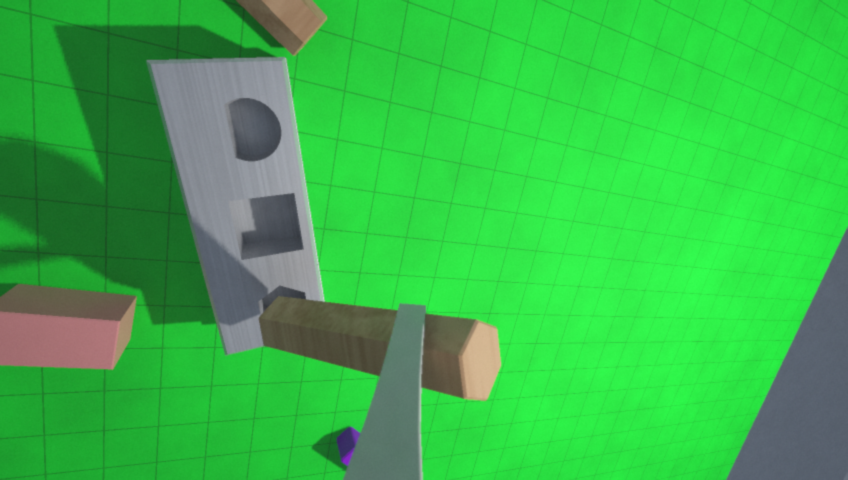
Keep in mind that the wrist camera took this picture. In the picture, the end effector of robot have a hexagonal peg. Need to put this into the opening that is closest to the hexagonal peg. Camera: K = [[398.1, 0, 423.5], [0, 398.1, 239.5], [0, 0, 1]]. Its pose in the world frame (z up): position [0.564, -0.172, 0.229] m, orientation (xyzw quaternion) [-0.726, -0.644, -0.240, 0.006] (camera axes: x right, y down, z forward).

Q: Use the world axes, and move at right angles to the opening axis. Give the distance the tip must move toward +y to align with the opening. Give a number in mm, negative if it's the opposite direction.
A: 1.1

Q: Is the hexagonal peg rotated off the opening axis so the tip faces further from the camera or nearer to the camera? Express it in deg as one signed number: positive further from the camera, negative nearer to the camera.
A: 16

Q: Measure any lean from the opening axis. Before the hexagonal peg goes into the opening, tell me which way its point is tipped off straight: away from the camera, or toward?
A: Away

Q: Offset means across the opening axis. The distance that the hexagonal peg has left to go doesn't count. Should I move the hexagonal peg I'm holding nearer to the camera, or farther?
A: I should move it farther.

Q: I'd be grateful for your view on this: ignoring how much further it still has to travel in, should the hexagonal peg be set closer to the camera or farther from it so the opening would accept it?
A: farther

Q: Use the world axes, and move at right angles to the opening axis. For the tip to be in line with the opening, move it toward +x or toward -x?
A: +x

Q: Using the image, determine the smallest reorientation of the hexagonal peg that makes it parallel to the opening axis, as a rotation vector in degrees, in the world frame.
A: [33, 11, 0]

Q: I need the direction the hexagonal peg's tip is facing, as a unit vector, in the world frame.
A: [0.19, -0.54, -0.82]

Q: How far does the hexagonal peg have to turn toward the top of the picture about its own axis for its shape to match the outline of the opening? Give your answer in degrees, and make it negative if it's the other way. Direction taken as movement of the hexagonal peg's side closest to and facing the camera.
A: -4

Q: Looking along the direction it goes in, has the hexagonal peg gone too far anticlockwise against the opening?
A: No

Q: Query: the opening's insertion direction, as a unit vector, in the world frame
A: [0.00, 0.00, -1.00]

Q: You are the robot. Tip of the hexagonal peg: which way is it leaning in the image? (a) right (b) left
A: b

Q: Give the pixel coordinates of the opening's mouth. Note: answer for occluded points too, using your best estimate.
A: [284, 308]

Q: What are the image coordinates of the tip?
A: [282, 322]

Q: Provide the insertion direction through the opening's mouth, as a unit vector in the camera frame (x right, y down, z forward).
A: [-0.36, -0.30, 0.88]

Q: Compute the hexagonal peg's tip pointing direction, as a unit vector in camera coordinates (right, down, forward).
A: [-0.79, 0.02, 0.62]

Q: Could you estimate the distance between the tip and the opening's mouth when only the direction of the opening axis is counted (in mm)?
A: 21.1

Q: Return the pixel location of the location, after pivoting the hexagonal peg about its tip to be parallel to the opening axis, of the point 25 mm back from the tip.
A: [285, 353]
